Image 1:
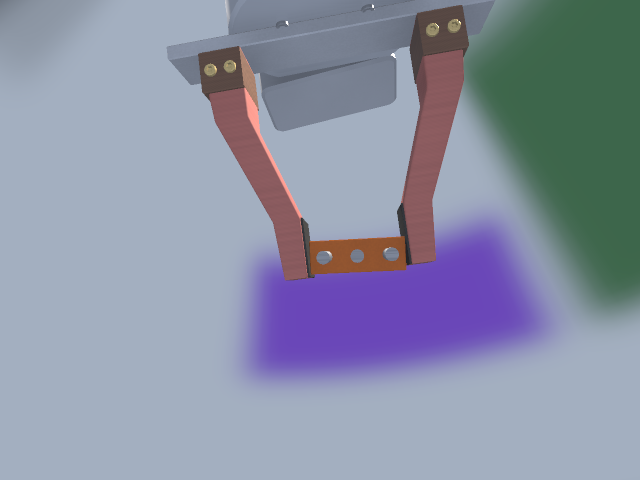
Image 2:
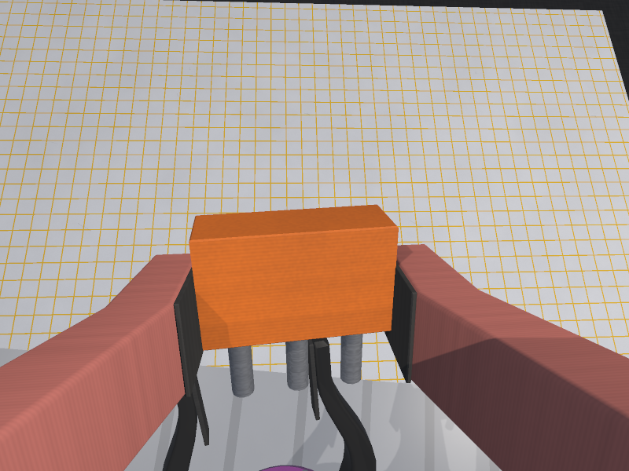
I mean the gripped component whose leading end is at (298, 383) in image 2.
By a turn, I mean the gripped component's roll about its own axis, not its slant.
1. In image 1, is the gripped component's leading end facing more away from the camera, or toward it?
toward

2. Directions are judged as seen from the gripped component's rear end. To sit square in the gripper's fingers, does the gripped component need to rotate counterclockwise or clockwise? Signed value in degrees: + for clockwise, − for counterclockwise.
5
